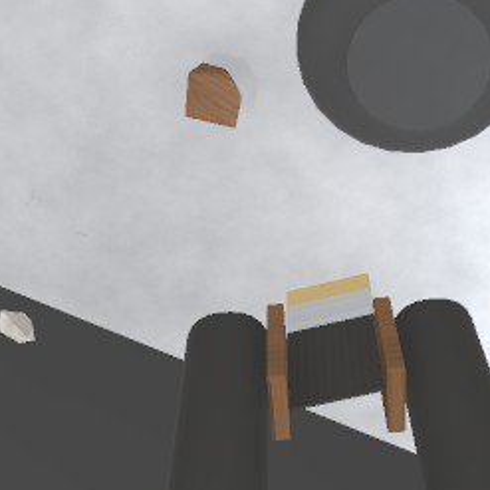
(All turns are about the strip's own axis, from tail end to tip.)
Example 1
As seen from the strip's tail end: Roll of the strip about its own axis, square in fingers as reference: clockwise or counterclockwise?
Counterclockwise

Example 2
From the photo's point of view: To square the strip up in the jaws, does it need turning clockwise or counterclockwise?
Clockwise

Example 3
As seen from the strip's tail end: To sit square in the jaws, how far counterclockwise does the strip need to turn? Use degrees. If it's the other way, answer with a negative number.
-13
